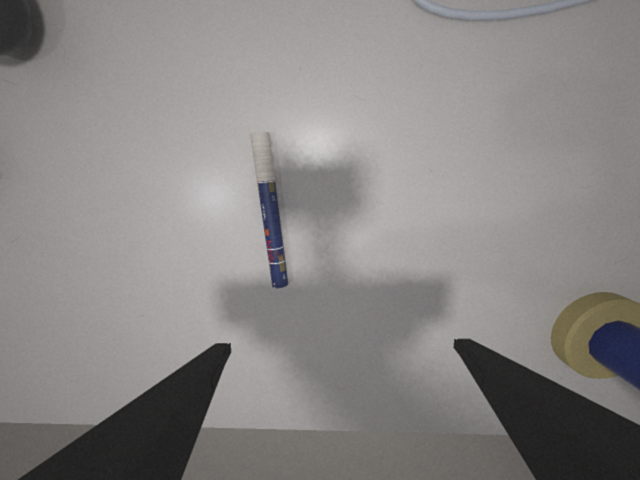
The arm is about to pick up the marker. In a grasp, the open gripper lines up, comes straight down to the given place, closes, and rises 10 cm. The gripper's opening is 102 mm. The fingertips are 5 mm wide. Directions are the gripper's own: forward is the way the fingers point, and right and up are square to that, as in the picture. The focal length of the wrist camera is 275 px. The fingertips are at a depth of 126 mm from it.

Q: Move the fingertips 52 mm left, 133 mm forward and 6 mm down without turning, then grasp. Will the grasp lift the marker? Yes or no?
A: No
